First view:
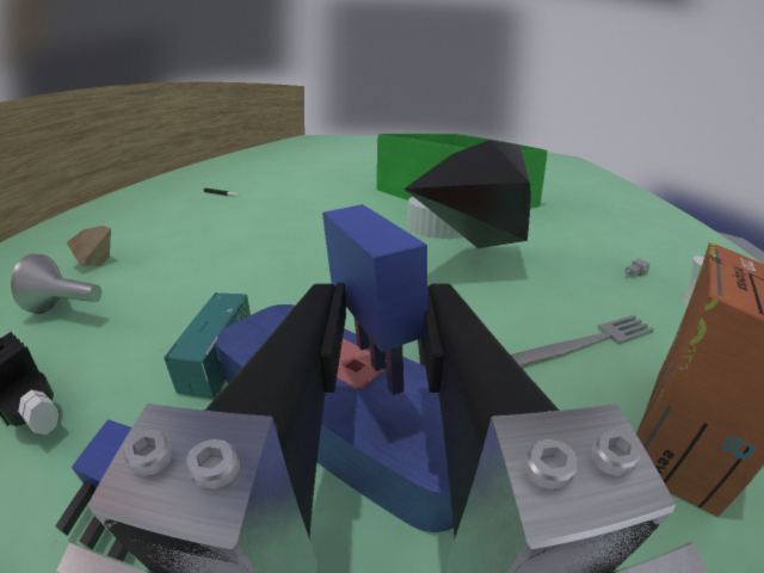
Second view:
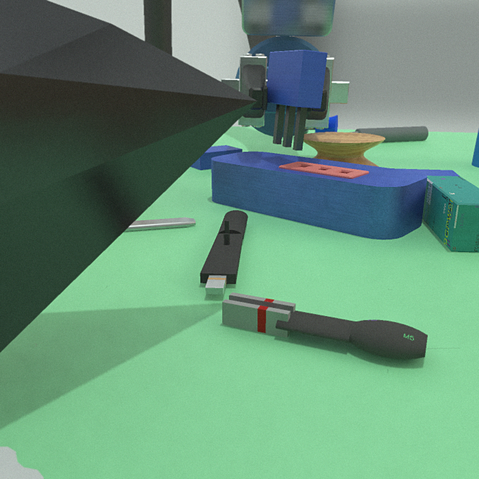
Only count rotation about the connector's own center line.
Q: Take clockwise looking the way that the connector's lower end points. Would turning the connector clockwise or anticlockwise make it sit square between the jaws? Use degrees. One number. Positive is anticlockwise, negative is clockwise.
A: -25
